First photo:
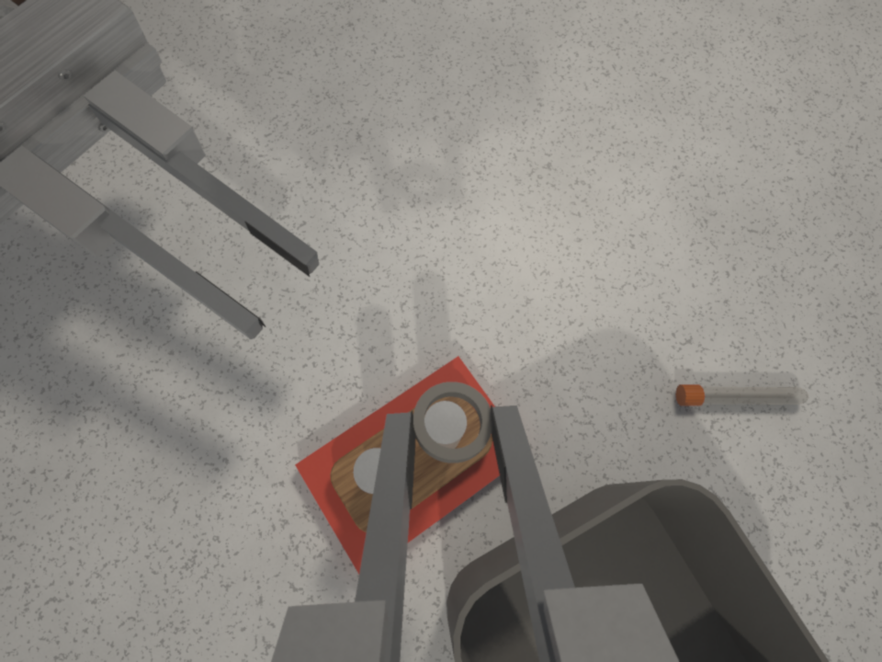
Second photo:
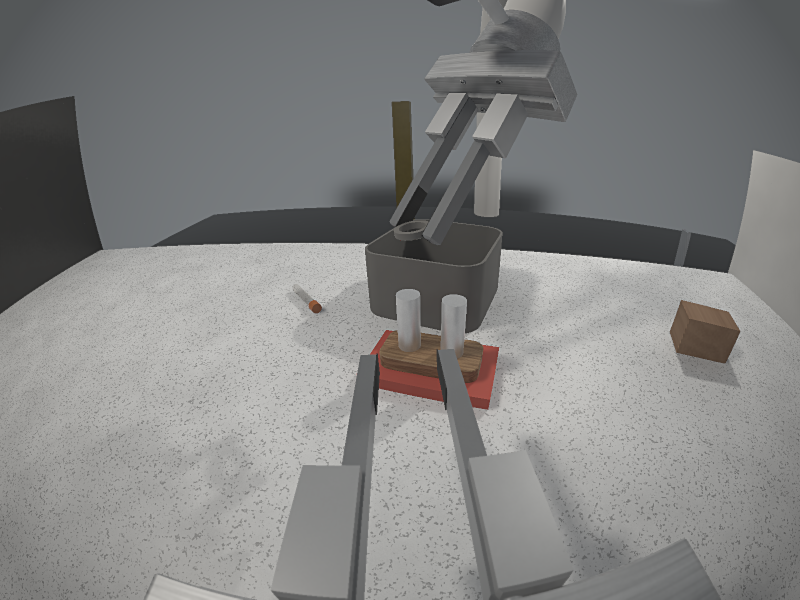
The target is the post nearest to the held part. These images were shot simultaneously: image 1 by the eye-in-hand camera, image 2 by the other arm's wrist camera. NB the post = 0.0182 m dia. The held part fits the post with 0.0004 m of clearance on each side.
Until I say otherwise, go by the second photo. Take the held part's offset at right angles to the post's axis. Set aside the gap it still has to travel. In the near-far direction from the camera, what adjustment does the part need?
Move it nearer the camera.
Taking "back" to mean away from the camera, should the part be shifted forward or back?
forward
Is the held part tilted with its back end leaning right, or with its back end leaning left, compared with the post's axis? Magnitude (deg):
9° left
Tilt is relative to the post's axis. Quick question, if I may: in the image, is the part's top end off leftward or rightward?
It is off 9° leftward.
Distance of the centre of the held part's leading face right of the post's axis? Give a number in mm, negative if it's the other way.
5
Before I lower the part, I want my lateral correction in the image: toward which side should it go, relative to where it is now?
The left.
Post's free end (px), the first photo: (445, 422)
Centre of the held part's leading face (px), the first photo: (451, 423)
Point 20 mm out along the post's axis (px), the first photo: (447, 414)
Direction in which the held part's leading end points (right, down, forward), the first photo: [-0.09, 0.45, 0.89]
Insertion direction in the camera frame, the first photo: [-0.03, 0.32, 0.95]
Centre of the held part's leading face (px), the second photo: (413, 233)
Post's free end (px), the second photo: (407, 294)
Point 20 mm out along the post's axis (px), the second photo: (407, 269)
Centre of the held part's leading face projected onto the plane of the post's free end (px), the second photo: (415, 291)
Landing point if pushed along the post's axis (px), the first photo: (446, 439)
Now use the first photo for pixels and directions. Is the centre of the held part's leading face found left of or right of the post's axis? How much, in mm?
1 mm right
